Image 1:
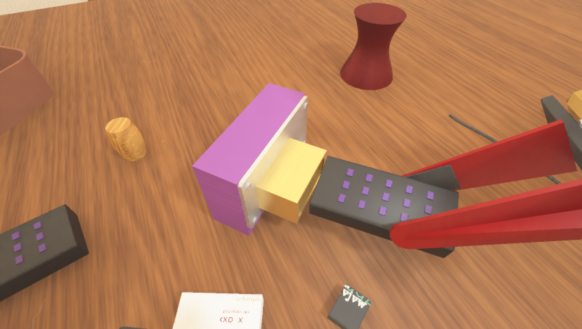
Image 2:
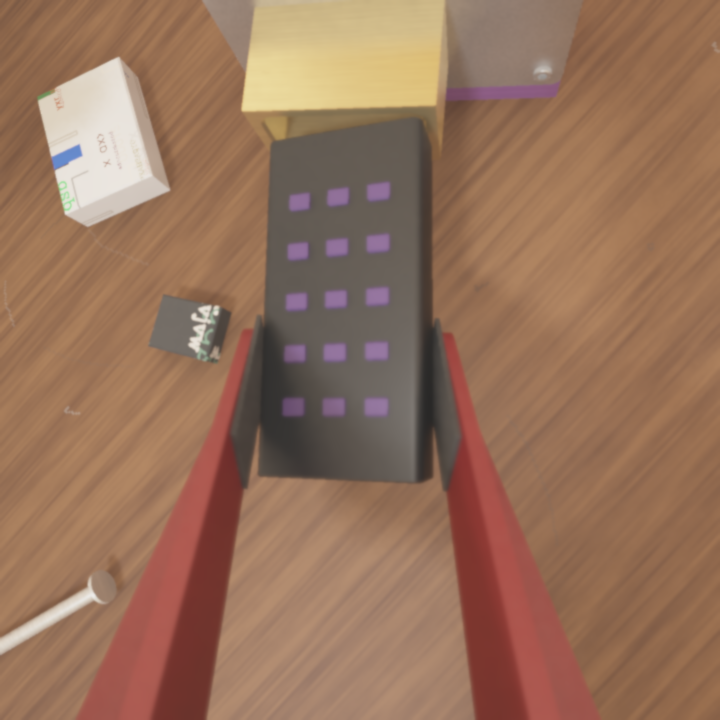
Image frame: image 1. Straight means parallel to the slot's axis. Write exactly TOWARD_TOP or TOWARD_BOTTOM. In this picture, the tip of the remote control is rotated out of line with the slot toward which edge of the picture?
TOWARD_BOTTOM
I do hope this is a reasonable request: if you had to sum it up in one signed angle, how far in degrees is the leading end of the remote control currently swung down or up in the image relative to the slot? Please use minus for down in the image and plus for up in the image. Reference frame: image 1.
-4°
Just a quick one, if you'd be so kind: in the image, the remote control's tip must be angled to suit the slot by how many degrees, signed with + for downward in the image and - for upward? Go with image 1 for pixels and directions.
-4°
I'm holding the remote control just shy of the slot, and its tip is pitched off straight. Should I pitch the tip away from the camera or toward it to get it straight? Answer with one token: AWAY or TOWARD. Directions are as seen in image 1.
AWAY
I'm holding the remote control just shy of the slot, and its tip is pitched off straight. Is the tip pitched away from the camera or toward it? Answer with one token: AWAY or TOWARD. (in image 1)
TOWARD
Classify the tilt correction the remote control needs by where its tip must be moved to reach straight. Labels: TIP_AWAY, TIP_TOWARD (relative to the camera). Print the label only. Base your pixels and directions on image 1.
TIP_AWAY
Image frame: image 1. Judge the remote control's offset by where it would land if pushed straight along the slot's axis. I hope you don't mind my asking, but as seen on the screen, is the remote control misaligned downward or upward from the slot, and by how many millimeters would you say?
Upward, 3.0 mm
